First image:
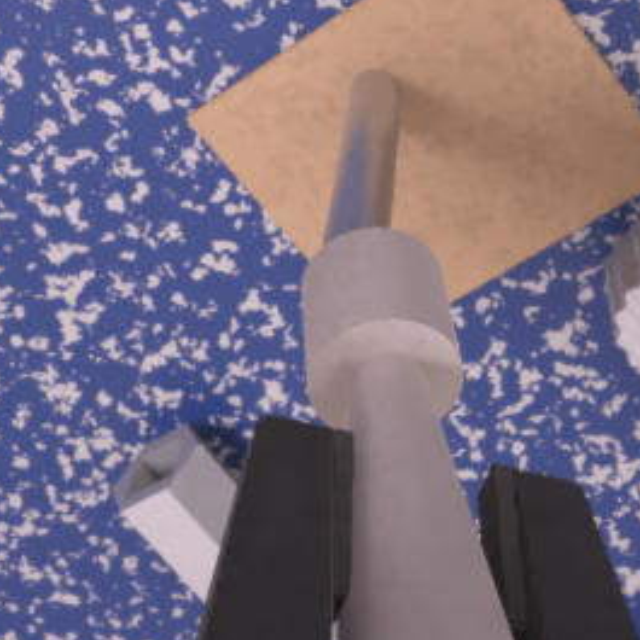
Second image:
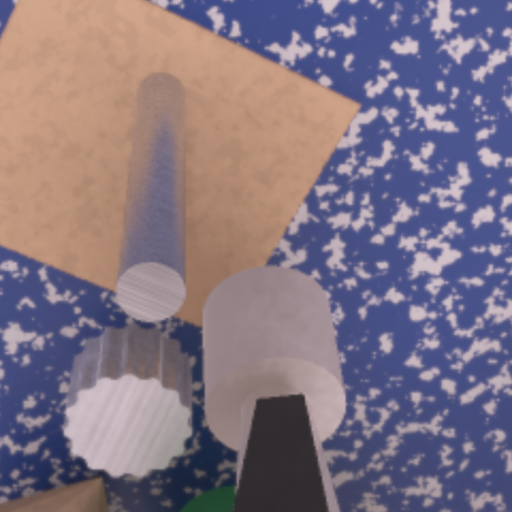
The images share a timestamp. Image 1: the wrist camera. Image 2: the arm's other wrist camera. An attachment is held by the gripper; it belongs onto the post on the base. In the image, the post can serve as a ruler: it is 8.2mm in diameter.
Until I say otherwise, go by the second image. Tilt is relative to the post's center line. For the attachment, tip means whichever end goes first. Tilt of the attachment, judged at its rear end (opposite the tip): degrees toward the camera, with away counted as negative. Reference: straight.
-9°
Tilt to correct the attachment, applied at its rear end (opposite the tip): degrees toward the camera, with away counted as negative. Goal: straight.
9°
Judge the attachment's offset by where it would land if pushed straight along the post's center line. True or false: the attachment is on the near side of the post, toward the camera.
True
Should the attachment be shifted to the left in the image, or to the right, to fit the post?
It should be shifted to the left.
